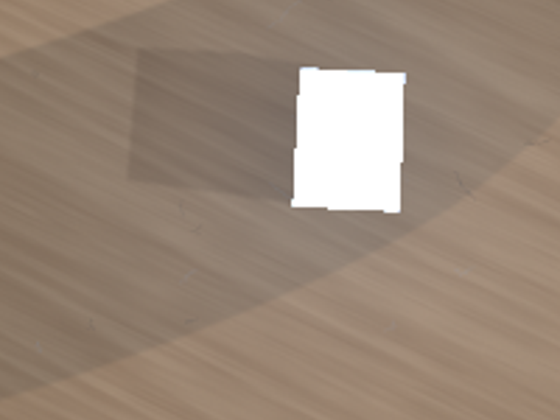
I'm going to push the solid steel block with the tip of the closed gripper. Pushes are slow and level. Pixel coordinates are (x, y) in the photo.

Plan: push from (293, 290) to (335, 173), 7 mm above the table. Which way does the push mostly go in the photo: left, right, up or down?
up

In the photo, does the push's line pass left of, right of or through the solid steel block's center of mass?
Through it

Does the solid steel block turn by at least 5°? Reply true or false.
false
